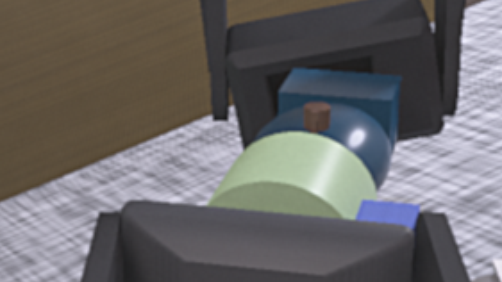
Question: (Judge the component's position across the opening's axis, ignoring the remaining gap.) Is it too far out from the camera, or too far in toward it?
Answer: Too far in toward the camera, 1.6 mm.
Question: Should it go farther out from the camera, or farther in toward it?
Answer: Farther out from the camera, 1.6 mm.
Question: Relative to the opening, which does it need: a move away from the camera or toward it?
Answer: away
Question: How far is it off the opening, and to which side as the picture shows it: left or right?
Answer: 3.1 mm to the right
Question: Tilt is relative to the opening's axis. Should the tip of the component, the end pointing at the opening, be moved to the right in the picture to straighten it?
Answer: No
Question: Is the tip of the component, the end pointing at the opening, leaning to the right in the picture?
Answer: Yes
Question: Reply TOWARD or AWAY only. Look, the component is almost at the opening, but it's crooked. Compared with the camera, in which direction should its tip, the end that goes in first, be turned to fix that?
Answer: TOWARD
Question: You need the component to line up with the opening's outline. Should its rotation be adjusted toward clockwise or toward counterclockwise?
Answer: It should be adjusted toward counterclockwise.
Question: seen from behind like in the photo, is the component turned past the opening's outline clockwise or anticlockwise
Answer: clockwise
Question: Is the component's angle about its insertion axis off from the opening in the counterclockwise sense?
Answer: No.
